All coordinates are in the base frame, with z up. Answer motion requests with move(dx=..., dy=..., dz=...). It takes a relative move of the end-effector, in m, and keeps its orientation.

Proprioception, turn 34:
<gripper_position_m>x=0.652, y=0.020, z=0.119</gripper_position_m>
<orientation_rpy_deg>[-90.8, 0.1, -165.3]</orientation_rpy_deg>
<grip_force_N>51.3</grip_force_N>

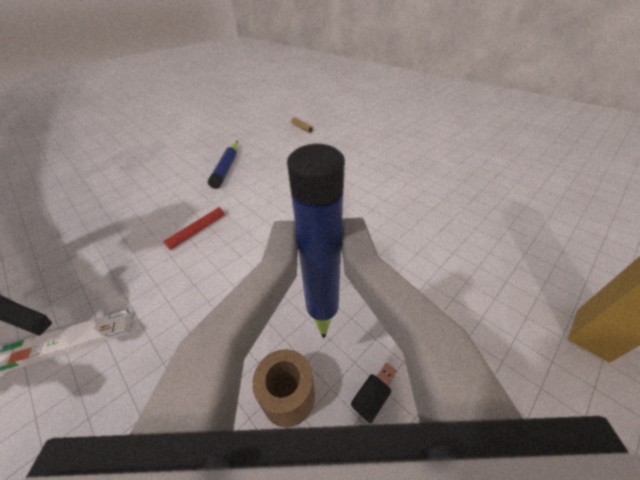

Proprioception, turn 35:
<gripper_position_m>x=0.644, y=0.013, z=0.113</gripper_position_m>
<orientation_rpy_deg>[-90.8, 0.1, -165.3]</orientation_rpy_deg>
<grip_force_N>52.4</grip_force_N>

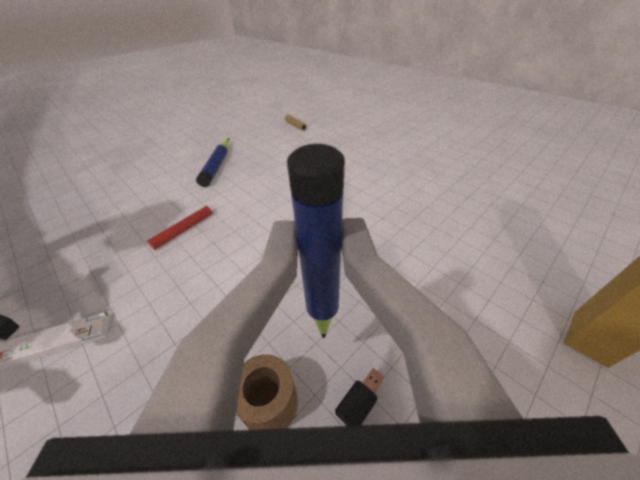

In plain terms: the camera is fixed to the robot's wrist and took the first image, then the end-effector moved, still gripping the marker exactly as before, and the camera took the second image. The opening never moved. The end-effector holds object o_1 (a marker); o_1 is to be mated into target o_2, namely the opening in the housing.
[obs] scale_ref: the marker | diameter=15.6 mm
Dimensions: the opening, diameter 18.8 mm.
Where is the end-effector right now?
x=0.644, y=0.013, z=0.113
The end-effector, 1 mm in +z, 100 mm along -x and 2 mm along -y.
move(dx=-0.100, dy=-0.002, dz=0.001)
